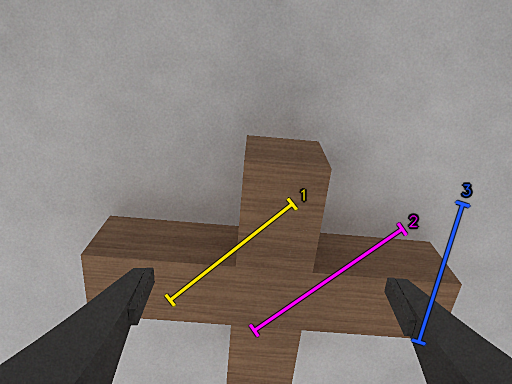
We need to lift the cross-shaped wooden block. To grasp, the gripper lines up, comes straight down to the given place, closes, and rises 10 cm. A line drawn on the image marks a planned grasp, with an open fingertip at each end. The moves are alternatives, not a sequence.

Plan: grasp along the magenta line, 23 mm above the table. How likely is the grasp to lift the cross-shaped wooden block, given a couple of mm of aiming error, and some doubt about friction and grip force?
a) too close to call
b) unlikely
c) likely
b

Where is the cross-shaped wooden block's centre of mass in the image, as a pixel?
(269, 275)

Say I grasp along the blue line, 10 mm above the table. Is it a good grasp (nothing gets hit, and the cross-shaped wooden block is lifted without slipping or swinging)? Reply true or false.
false
